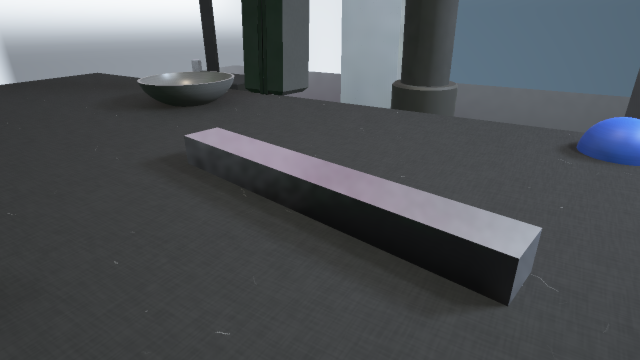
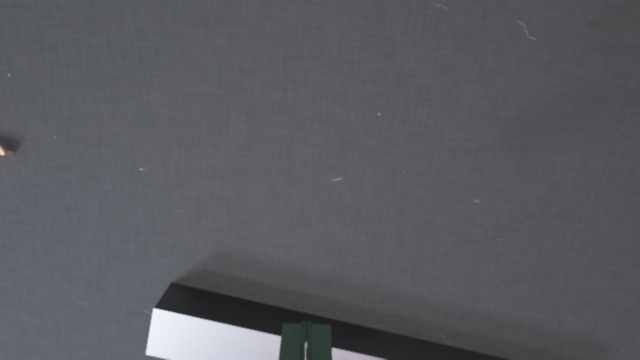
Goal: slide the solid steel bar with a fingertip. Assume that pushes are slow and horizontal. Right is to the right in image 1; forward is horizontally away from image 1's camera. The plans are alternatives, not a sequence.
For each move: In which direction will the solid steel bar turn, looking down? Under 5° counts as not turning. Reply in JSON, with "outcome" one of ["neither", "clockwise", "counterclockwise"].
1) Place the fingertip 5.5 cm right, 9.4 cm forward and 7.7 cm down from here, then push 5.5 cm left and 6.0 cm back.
{"outcome": "clockwise"}
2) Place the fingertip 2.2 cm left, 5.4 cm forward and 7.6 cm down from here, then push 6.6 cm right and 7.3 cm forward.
{"outcome": "counterclockwise"}
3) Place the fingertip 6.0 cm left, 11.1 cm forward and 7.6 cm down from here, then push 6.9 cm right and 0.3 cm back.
{"outcome": "clockwise"}
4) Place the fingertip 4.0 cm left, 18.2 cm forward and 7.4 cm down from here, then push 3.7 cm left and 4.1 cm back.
{"outcome": "counterclockwise"}
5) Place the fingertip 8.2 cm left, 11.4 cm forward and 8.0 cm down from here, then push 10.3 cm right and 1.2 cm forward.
{"outcome": "clockwise"}
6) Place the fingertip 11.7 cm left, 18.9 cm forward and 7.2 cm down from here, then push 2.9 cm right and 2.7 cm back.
{"outcome": "neither"}
